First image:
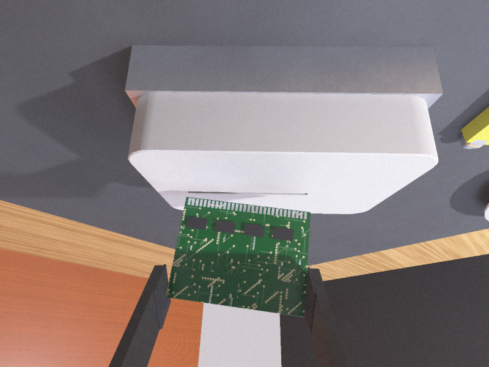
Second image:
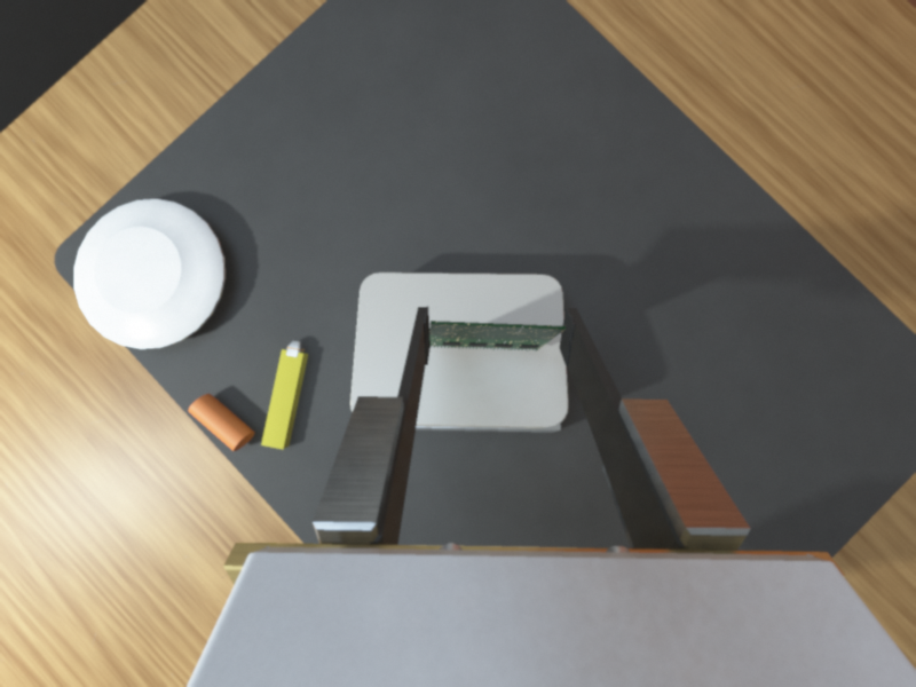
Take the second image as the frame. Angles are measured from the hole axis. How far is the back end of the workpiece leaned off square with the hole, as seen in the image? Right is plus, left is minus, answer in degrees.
6°
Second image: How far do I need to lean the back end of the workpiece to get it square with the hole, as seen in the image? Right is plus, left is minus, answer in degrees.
-6°
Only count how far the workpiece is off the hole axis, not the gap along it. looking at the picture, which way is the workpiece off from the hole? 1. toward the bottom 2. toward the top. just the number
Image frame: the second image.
1
